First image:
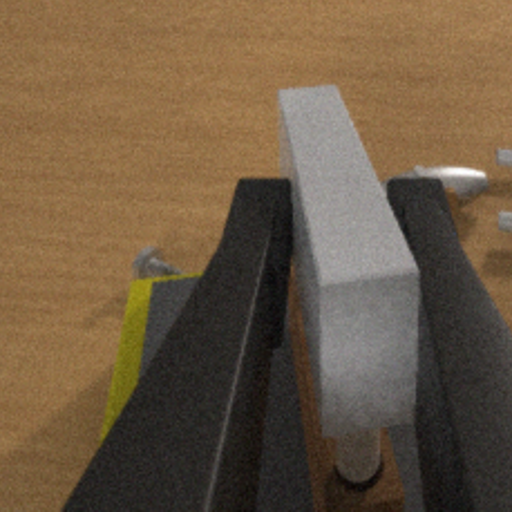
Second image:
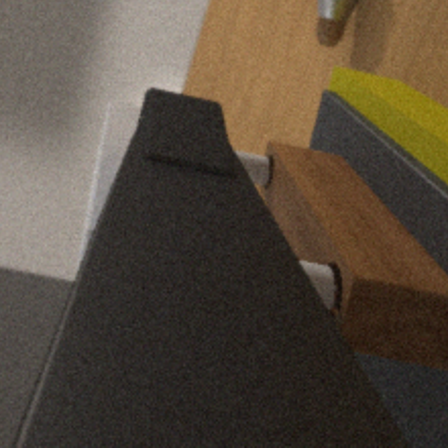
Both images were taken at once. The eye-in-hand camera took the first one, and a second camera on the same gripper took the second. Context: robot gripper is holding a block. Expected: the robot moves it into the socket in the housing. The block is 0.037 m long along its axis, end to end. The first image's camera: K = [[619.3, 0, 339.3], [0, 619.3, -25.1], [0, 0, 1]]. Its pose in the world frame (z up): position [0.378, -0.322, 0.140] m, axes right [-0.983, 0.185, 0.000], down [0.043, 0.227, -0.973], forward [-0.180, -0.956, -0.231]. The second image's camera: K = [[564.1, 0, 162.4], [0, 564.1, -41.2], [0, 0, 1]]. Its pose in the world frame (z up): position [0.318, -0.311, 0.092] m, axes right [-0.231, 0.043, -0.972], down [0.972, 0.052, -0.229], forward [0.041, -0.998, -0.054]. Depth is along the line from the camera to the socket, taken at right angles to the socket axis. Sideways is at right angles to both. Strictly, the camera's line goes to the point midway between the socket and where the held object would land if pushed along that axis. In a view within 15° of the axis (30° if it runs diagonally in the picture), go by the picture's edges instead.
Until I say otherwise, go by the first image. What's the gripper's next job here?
It's lined up and straight, so slide it straight in.
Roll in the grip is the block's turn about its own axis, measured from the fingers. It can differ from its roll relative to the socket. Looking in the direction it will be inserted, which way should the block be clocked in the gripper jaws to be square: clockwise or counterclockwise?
Clockwise
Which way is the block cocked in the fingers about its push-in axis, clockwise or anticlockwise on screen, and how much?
anticlockwise, 10.6°
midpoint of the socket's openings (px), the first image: (333,350)
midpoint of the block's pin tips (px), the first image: (332,349)
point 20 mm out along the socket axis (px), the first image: (333,249)
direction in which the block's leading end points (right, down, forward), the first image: [0.01, 0.97, 0.23]
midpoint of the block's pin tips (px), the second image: (292,219)
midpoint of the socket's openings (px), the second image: (293,218)
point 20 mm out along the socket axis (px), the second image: (187,196)
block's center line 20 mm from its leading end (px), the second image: (186,197)
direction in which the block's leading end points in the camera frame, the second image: [0.97, 0.22, 0.05]
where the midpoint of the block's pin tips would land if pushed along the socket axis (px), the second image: (293,219)
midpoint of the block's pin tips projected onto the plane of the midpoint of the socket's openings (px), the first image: (332,350)
